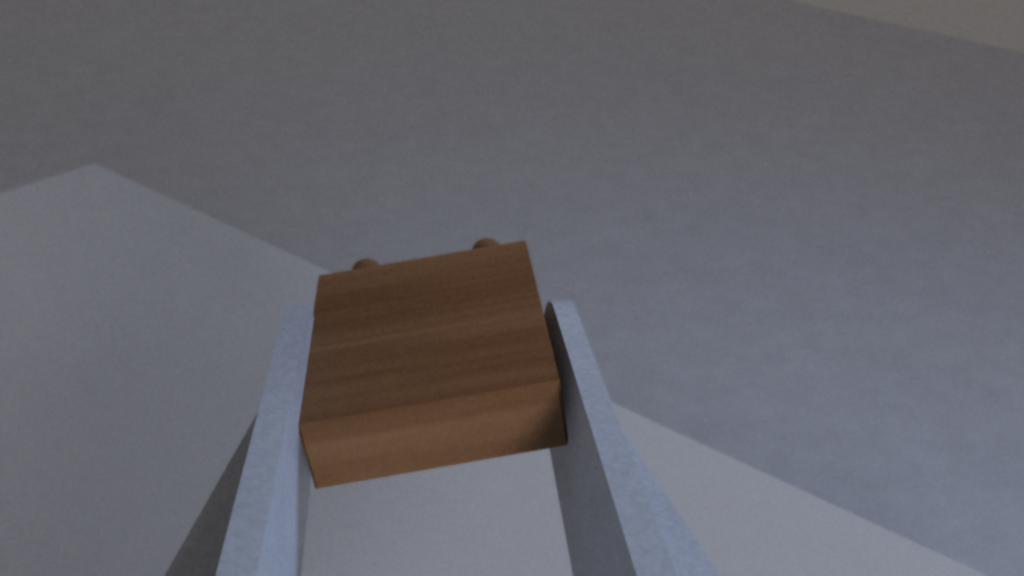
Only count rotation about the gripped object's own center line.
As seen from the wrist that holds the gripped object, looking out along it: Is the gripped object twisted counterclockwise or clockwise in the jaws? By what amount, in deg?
10° counterclockwise
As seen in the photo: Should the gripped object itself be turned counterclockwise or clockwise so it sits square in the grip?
Clockwise
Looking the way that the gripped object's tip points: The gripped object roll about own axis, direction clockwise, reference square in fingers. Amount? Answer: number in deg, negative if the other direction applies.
-10
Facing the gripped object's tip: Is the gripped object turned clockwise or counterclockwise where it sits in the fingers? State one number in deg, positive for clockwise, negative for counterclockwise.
10
